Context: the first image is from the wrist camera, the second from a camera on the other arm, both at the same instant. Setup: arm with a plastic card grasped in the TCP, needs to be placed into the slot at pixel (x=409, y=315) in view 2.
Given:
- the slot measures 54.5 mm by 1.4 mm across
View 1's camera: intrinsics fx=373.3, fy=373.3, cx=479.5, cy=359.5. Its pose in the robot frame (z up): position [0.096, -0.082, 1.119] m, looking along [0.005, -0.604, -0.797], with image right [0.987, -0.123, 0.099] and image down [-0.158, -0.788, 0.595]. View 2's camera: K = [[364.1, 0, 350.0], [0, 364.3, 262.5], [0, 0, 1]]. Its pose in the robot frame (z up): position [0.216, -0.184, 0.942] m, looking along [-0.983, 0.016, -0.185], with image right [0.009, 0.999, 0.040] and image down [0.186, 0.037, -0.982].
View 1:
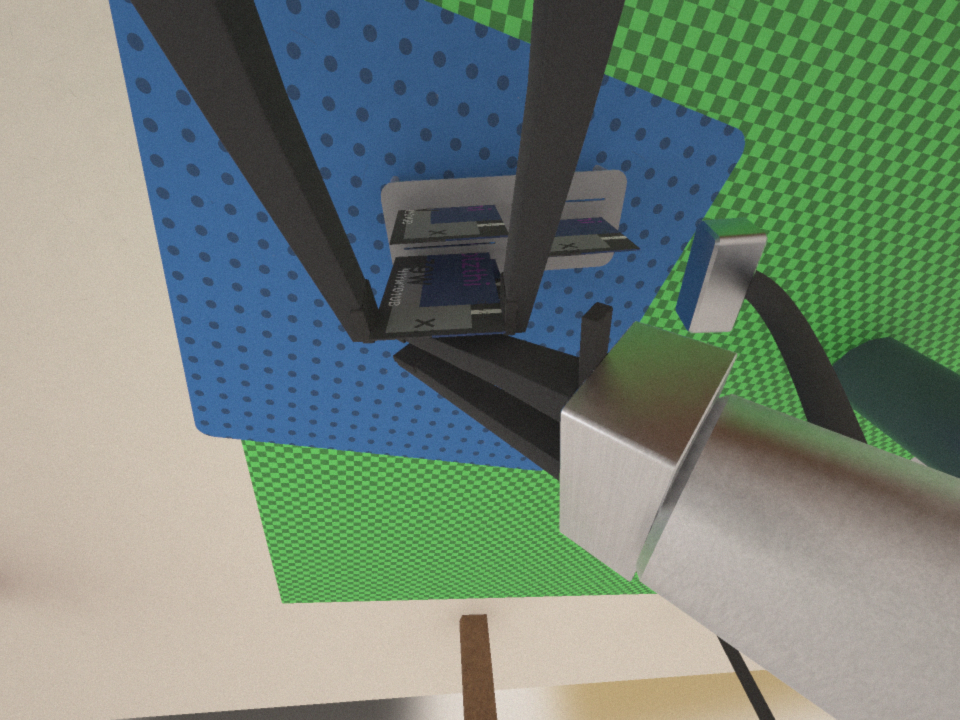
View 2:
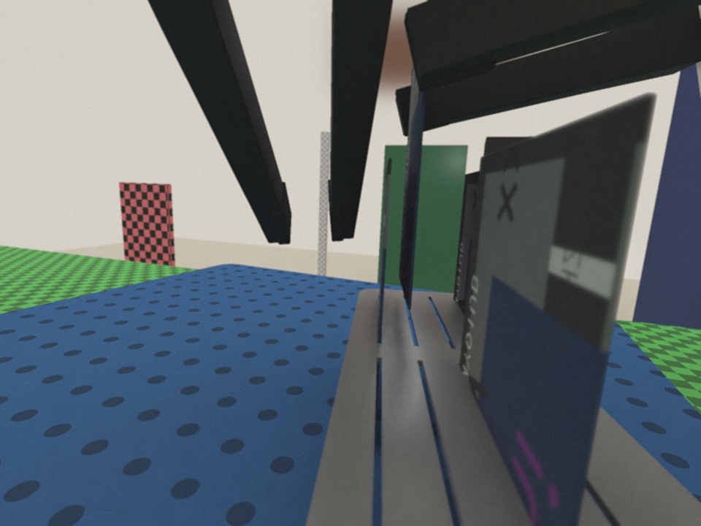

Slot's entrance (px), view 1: (449, 245)
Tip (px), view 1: (442, 255)
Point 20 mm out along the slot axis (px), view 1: (451, 258)
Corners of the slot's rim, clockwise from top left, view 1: (405, 247), (493, 241), (493, 244), (405, 250)
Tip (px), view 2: (403, 290)
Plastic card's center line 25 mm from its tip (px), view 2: (408, 222)
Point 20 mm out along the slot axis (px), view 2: (413, 260)
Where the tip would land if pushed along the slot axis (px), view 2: (402, 310)
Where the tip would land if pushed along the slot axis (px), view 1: (442, 250)

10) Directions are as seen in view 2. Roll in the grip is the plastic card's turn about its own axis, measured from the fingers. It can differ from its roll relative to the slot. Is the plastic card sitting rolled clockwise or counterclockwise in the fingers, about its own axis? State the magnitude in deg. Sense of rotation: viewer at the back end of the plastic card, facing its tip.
0.0°

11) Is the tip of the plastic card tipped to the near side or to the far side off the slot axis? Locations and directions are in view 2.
Near side

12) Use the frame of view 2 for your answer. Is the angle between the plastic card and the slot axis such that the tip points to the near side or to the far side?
Near side

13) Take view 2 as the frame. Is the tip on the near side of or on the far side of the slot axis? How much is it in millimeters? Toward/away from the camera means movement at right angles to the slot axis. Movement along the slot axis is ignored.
4 mm to the far side

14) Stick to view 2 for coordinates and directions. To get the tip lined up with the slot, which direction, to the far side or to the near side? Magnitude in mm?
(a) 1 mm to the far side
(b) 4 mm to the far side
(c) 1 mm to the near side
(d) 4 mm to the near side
d

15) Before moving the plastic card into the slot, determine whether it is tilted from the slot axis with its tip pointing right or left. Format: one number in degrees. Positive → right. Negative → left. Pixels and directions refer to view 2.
0.2
